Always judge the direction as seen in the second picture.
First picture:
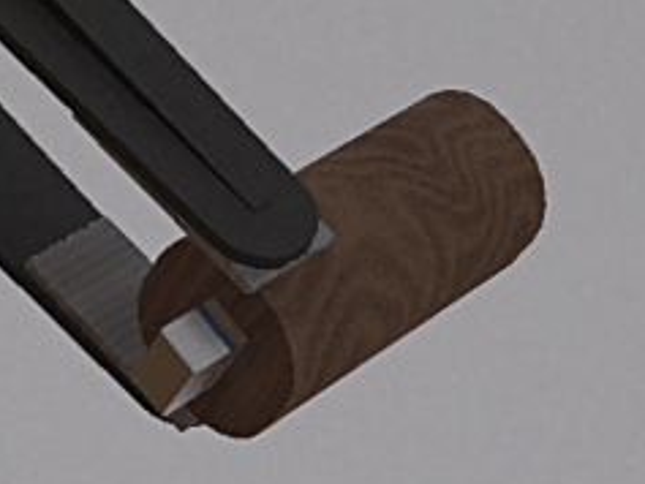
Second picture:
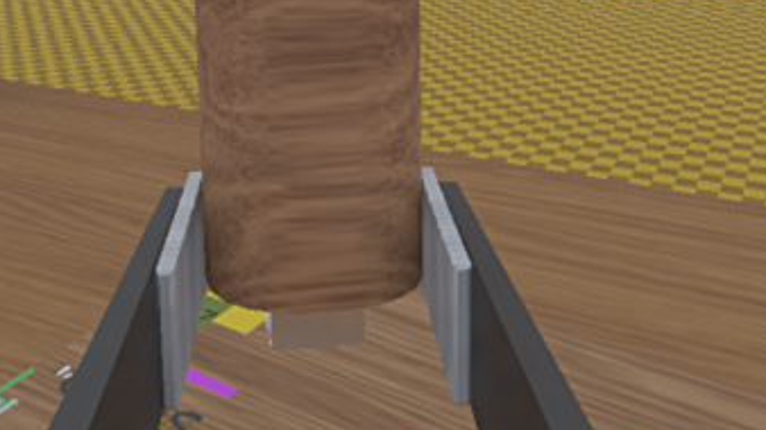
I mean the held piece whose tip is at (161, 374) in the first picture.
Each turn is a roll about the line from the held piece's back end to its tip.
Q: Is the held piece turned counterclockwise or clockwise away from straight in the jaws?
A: counterclockwise
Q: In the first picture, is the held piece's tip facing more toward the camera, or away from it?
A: toward
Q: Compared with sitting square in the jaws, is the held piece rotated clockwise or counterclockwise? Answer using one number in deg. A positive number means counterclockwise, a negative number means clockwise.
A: 8
